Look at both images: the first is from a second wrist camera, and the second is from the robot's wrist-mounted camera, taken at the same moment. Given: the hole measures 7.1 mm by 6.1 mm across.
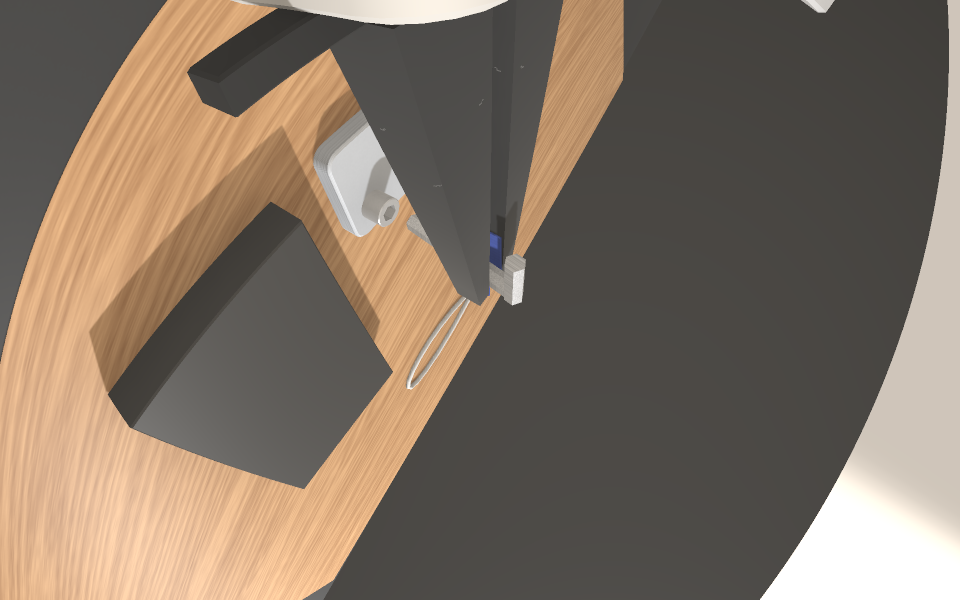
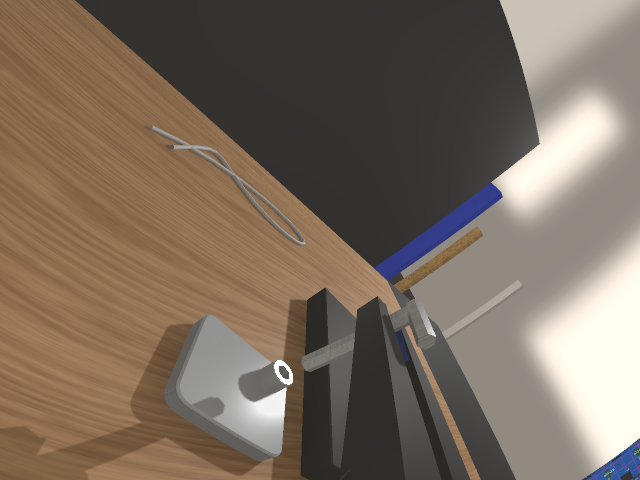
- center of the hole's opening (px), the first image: (389, 212)
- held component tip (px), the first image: (411, 220)
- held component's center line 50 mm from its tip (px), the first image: (520, 295)
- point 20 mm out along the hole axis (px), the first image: (430, 234)
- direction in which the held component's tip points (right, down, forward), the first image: [-0.76, -0.55, 0.34]
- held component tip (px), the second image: (305, 364)
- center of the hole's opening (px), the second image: (284, 372)
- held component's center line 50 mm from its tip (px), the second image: (422, 308)
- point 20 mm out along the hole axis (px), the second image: (321, 350)
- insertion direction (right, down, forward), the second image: [-0.78, 0.58, 0.25]
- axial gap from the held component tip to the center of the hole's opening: 11.6 mm
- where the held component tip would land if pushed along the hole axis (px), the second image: (283, 376)
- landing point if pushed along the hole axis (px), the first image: (388, 208)
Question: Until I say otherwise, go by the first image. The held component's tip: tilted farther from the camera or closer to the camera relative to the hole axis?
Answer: farther
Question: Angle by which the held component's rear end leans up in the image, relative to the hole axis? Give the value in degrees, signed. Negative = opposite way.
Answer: -6
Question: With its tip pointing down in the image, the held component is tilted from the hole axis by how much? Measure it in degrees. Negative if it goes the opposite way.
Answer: -6
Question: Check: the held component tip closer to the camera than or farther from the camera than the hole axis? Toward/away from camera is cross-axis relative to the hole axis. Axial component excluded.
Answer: closer
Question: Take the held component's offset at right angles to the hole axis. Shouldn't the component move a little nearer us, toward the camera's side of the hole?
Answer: No
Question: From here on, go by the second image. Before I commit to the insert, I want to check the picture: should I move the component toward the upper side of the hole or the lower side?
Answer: Move it toward the upper side in the picture.
